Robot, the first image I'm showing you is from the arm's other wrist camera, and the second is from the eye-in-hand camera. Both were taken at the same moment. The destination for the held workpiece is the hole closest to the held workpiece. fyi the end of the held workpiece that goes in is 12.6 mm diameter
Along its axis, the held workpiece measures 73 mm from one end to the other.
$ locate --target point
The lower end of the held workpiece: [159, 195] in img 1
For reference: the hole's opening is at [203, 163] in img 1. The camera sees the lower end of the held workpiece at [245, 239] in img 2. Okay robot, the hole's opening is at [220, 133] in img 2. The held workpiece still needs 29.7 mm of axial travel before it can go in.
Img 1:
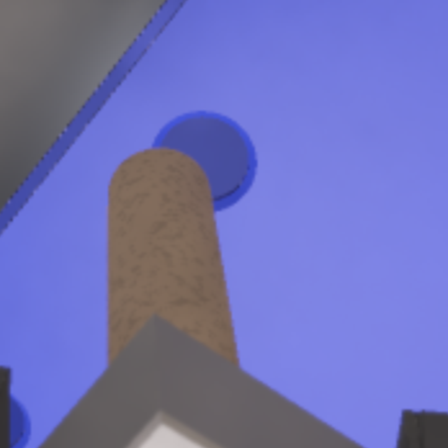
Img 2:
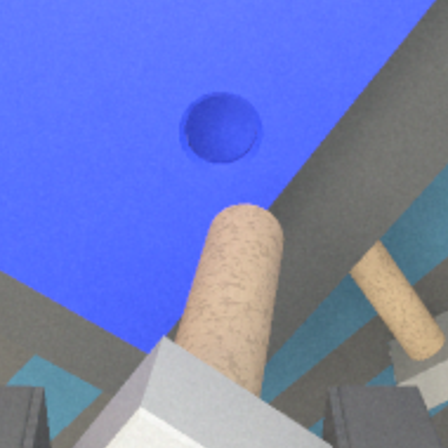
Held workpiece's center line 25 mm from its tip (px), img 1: [167, 294]
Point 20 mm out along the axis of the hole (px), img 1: [198, 215]
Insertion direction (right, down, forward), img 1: [-0.04, -0.46, 0.89]
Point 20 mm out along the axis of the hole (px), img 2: [217, 179]
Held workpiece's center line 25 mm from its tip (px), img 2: [228, 315]
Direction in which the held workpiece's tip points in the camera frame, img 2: [0.15, -0.57, 0.81]
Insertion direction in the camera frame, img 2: [0.05, -0.61, 0.79]
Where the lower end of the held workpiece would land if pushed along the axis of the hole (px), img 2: [246, 164]
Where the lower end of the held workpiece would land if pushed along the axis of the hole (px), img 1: [171, 120]
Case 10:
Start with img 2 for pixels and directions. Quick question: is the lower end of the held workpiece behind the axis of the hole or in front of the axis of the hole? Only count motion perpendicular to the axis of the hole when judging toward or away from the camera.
Behind
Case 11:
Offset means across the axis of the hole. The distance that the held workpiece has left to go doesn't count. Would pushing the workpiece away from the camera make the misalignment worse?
Yes
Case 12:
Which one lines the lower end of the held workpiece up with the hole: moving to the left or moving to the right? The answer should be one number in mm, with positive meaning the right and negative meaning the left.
-5
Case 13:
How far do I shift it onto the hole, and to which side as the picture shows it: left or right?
5 mm to the left
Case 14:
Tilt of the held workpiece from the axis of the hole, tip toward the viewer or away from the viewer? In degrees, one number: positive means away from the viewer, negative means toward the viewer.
+2
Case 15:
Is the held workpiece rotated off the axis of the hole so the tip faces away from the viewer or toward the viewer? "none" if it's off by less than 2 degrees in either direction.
Away
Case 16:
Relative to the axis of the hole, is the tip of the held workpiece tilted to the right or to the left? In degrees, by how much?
6 degrees right
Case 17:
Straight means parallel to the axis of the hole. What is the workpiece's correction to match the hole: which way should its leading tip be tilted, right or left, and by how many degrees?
Left, 6 degrees
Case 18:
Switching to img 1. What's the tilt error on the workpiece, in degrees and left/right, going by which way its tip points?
6° left
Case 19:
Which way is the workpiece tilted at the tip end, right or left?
Left
